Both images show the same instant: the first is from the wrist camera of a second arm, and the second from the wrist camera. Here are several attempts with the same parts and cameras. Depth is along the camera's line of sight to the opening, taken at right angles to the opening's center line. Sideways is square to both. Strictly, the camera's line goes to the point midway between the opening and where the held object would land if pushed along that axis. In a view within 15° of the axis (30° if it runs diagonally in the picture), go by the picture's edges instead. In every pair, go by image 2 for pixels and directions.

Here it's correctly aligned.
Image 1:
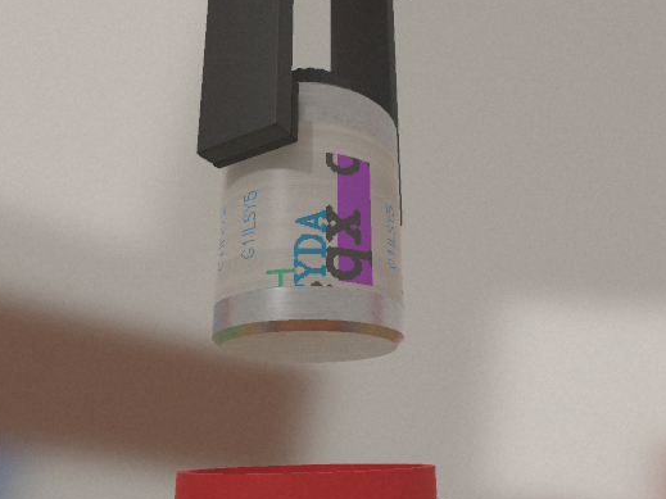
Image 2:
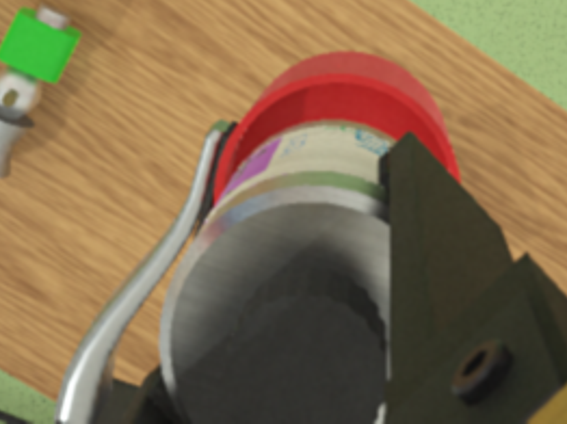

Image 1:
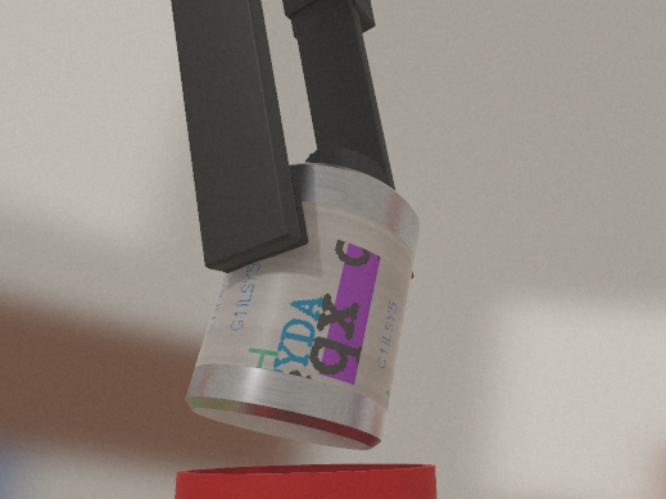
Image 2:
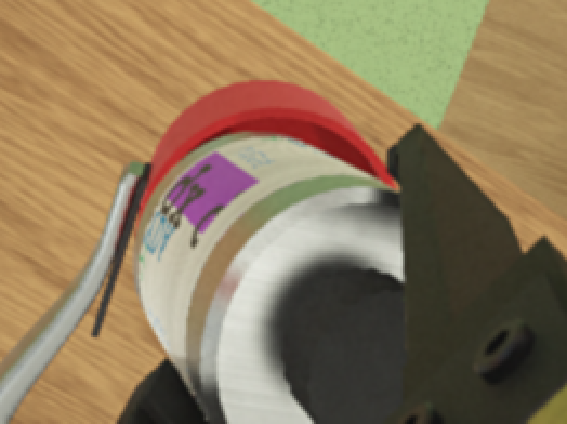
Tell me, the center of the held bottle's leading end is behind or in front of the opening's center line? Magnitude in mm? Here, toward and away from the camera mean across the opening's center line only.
In front, 3.5 mm
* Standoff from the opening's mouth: 8.5 mm

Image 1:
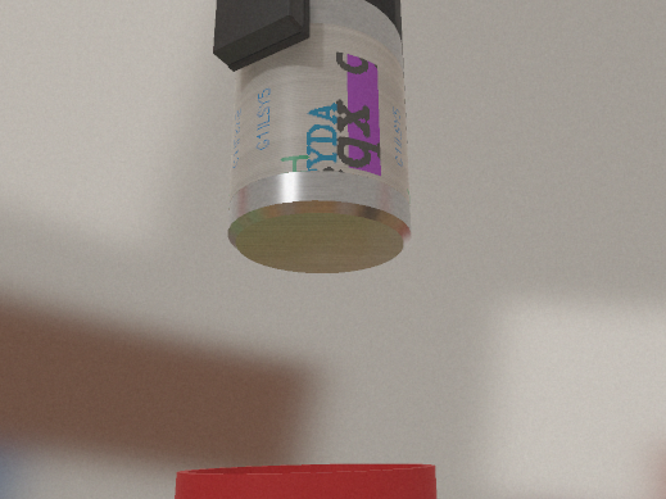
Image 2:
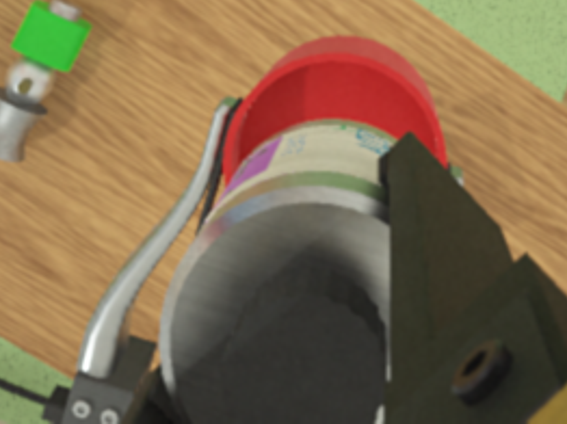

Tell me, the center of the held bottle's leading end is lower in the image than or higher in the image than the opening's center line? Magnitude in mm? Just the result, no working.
Lower, 1.6 mm
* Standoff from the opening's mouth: 54.2 mm

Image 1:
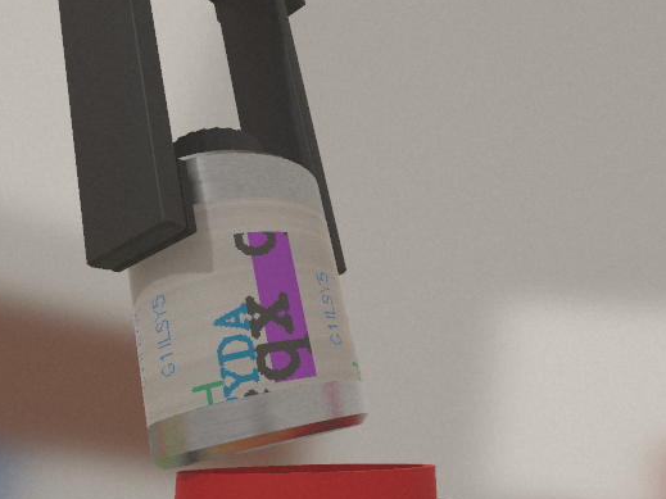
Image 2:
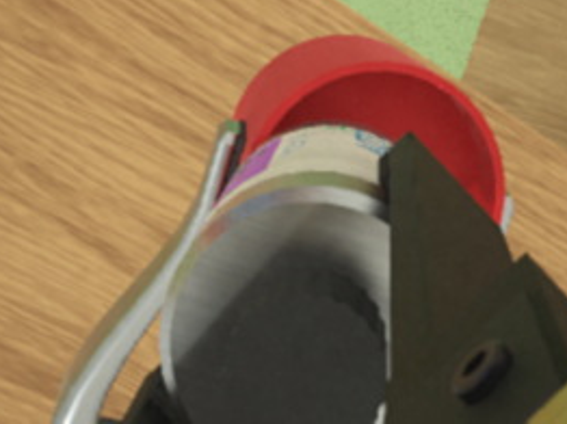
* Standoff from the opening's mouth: 4.9 mm

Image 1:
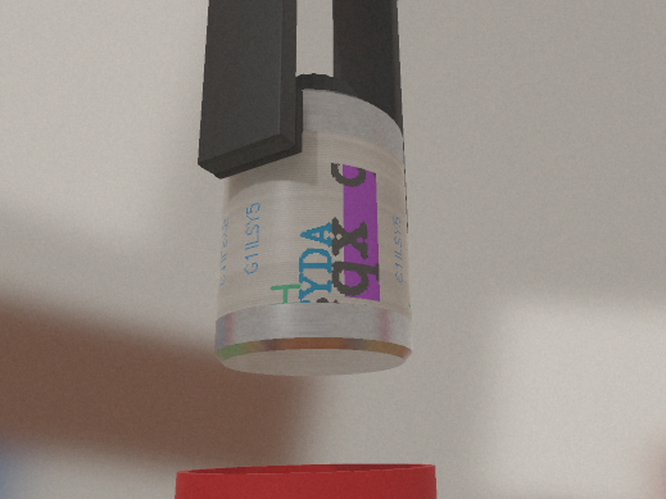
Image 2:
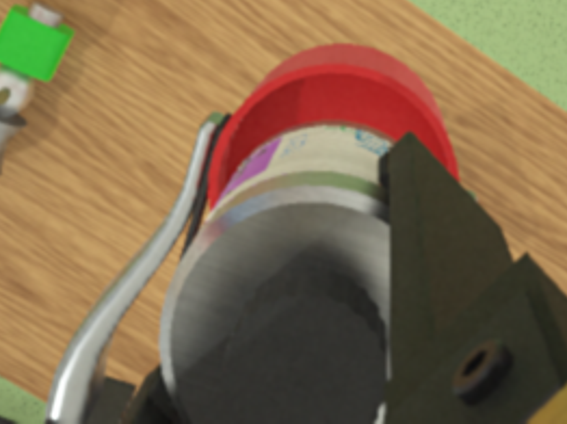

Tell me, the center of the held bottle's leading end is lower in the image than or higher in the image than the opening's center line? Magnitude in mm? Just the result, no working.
Lower, 2.9 mm
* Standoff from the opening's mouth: 23.6 mm

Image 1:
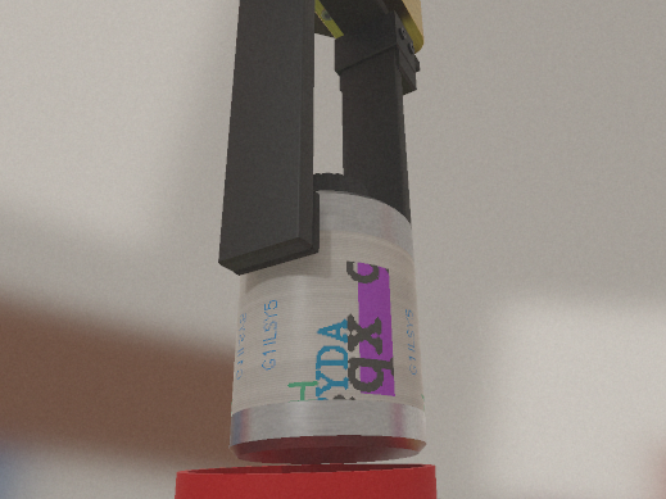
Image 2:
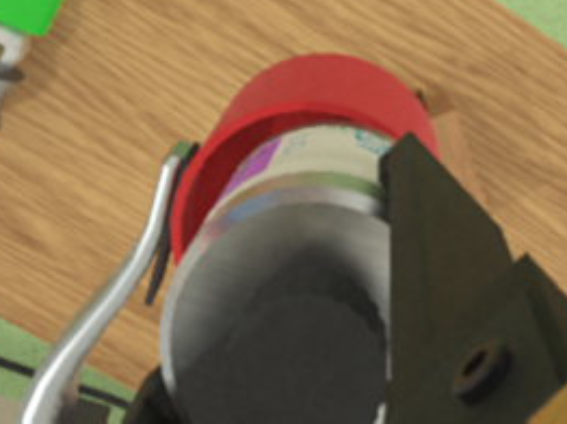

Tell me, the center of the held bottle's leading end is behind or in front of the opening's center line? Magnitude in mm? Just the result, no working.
In front, 3.2 mm
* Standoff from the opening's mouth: 2.3 mm
